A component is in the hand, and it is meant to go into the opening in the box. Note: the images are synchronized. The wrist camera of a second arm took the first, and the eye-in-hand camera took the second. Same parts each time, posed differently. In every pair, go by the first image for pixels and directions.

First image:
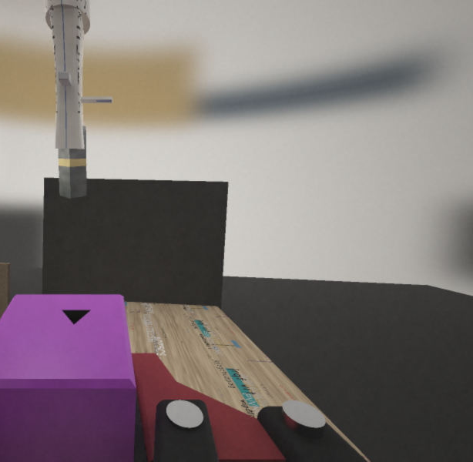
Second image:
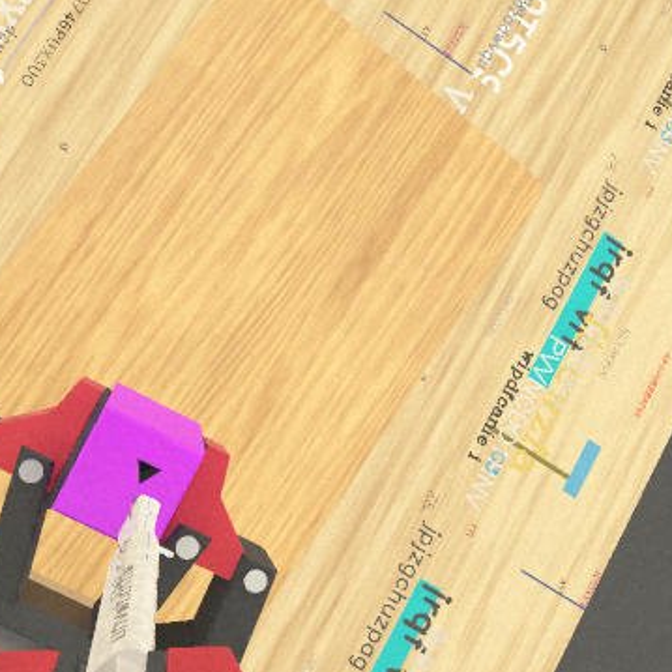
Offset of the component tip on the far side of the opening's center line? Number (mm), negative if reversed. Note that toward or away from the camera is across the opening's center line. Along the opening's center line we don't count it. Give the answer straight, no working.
0
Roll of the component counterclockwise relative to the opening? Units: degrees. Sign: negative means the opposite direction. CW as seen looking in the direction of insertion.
0

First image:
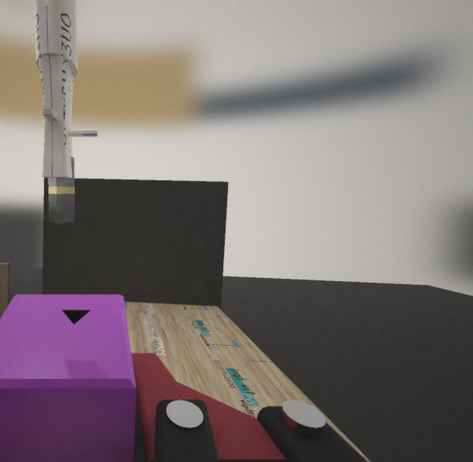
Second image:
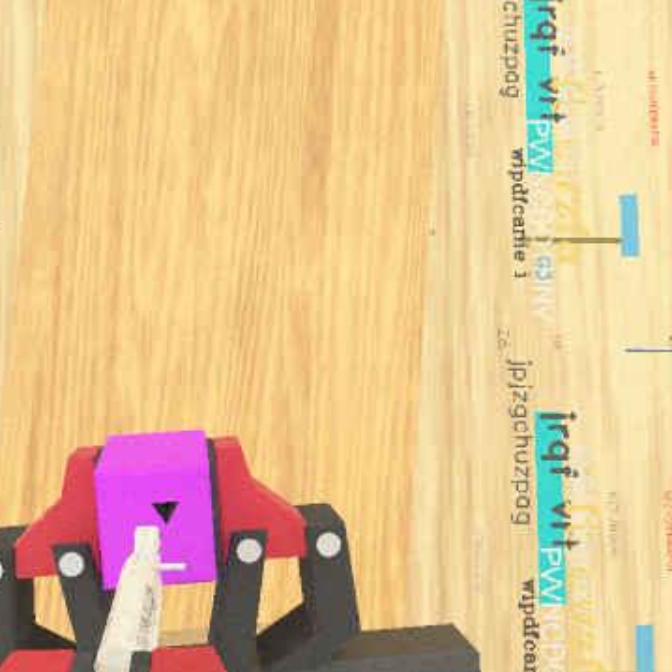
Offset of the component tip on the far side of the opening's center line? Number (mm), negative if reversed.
1
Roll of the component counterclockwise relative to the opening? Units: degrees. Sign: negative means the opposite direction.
-3
